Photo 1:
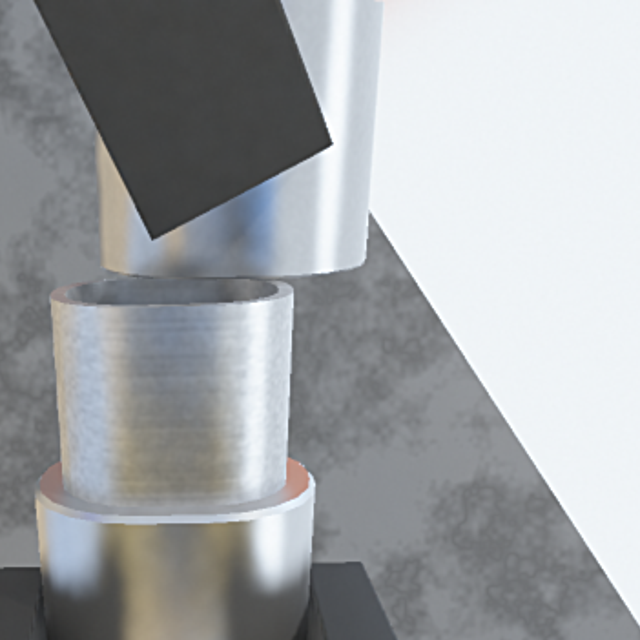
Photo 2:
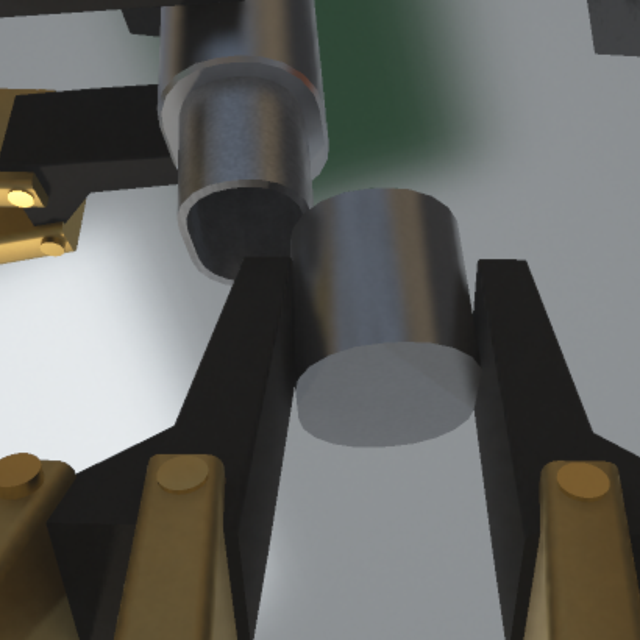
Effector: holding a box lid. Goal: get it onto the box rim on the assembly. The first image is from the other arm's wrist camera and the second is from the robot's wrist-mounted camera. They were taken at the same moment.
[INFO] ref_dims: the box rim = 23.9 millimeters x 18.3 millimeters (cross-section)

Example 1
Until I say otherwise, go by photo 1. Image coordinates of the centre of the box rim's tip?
(171, 290)

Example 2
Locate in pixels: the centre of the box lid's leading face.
(231, 261)

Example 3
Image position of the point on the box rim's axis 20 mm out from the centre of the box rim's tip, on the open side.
(168, 55)

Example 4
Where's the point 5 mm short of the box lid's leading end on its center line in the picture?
(231, 213)

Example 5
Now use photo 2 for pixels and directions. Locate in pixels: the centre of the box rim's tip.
(249, 237)

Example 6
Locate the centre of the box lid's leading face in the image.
(373, 254)

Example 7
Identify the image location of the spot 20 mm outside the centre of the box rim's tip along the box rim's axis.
(254, 360)

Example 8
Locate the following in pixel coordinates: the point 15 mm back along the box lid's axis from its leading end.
(382, 341)

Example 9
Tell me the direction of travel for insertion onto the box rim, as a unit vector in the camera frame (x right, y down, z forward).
[-0.09, -0.85, 0.51]

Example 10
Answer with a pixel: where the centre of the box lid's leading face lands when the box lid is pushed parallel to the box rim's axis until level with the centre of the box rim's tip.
(373, 252)

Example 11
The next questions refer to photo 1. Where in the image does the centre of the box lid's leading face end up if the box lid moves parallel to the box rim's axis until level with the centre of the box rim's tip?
(231, 265)

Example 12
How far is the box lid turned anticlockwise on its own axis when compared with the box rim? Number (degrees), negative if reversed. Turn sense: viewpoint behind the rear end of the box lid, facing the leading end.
-5

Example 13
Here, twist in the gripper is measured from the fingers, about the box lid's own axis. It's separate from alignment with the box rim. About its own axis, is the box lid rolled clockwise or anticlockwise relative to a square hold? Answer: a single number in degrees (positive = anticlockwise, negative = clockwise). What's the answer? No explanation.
-1

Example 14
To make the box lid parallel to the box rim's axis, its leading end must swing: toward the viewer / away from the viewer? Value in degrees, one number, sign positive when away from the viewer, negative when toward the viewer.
-1

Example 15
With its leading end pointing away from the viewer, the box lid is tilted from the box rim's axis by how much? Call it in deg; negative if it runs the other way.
1

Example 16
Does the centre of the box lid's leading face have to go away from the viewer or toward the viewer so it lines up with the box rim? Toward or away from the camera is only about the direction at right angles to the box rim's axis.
Toward
